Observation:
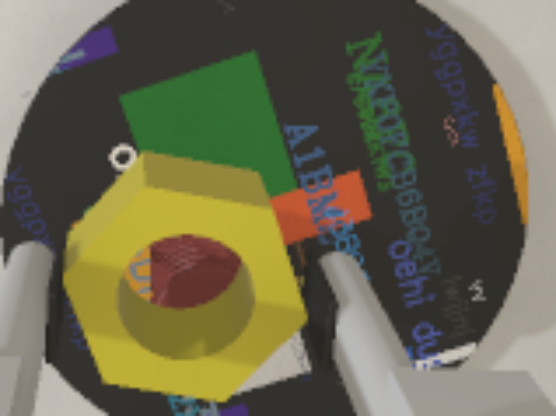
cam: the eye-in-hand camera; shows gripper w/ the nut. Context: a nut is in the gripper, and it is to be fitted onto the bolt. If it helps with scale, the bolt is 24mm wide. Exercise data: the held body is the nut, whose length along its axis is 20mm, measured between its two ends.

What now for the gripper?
Shift the nut 4 mm to the right and 20 mm further from the camera. Then guide it straight on.
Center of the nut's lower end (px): (180, 252)
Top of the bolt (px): (208, 319)
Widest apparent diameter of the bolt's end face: 103 px
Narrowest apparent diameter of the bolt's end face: 92 px
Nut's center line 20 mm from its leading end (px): (185, 297)
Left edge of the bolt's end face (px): (157, 326)
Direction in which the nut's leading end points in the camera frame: [-0.02, -0.33, 0.94]
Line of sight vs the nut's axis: 23°
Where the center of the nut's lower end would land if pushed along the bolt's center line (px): (178, 236)
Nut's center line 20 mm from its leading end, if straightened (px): (186, 298)
